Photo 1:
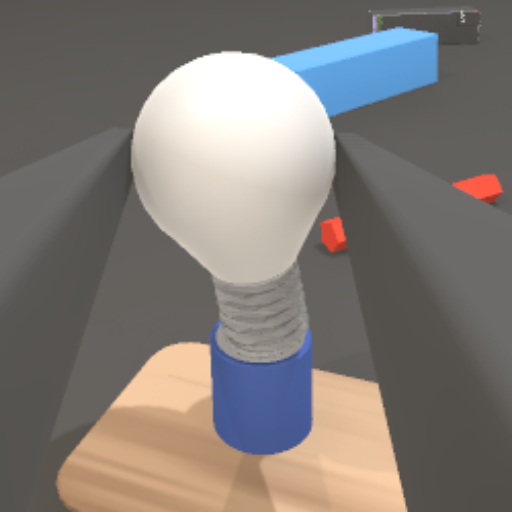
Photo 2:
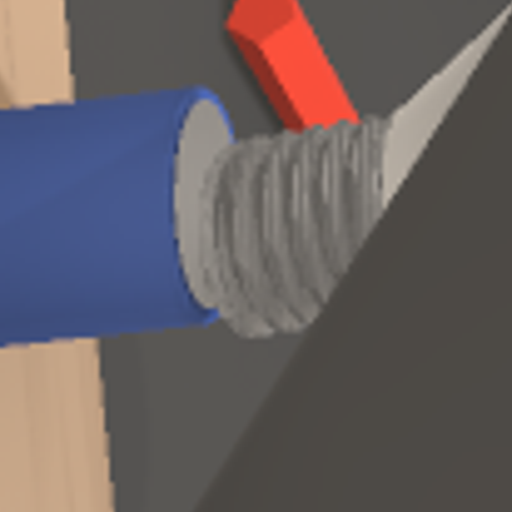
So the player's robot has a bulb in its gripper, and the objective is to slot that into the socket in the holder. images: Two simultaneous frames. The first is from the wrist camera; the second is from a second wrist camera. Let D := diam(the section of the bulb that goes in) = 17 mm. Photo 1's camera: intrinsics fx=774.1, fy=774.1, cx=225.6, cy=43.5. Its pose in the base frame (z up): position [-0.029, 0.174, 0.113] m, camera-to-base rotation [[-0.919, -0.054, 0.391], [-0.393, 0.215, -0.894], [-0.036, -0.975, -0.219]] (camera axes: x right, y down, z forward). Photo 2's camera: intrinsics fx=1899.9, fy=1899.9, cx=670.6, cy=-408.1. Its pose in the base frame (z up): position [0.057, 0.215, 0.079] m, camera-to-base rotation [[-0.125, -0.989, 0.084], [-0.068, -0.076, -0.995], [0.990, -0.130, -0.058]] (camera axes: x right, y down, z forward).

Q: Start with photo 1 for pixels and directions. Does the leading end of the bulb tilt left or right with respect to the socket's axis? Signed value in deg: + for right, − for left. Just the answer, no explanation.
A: 8

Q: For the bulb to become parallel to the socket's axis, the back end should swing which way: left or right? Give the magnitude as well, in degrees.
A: Right, 8°

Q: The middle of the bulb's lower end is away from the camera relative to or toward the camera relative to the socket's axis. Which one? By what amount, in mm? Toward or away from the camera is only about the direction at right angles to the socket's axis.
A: Toward, 4.3 mm

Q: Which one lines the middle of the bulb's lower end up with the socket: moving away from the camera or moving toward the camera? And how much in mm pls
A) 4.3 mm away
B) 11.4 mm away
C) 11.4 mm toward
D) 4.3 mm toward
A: A

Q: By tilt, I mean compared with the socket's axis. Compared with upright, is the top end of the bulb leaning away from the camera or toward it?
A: toward
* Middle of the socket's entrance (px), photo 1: x=260, y=334
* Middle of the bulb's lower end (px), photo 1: x=266, y=330
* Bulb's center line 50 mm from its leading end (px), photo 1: x=222, y=94
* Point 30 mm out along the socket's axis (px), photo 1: x=256, y=195
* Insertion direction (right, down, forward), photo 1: [0.04, 0.98, 0.22]
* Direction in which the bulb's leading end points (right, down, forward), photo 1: [0.17, 0.94, 0.30]
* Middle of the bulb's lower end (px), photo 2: x=240, y=239
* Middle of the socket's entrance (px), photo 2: x=209, y=202
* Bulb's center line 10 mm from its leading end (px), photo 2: x=346, y=219
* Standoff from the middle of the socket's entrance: 3.7 mm
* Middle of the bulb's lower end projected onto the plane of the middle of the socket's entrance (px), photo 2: x=200, y=243
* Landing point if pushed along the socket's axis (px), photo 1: x=266, y=347
